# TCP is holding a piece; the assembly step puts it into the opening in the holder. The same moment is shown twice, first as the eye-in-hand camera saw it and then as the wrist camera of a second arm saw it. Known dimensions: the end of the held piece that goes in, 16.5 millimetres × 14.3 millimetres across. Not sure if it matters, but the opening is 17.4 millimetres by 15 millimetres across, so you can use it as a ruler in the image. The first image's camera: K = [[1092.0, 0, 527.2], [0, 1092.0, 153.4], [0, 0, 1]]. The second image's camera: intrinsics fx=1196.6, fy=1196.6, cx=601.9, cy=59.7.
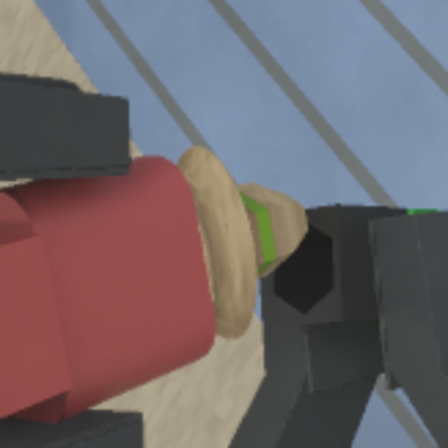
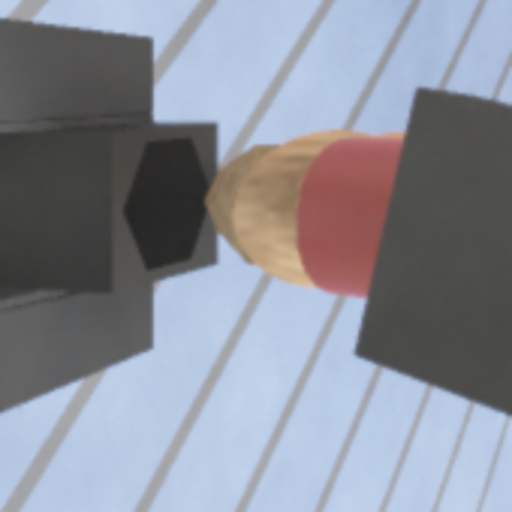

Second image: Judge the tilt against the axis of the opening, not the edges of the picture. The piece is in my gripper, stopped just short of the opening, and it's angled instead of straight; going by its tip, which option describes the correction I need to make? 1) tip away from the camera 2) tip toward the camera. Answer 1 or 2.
2

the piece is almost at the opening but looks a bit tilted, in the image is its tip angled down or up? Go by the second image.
its tip is angled up.

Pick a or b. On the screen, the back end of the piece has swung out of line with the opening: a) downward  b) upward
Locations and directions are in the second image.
a

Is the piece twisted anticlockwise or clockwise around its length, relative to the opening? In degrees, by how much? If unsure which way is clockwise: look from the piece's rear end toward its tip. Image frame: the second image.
clockwise, 5°

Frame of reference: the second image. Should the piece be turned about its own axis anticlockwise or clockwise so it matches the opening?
anticlockwise

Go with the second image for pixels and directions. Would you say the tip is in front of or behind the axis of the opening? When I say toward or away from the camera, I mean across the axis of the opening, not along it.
behind

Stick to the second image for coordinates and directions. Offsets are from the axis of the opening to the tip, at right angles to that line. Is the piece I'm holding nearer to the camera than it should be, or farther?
It's farther than it should be.
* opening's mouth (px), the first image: [302, 266]
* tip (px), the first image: [290, 218]
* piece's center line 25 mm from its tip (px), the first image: [180, 254]
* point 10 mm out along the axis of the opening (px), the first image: [260, 266]
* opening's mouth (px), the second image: [169, 202]
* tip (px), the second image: [231, 199]
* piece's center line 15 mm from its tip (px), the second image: [320, 207]
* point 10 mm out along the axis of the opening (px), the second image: [243, 205]
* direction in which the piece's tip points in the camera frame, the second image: [-0.86, 0.00, 0.51]
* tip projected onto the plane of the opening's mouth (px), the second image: [211, 198]
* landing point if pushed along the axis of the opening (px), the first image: [302, 218]

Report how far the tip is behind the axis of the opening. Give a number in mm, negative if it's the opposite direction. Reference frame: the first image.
0
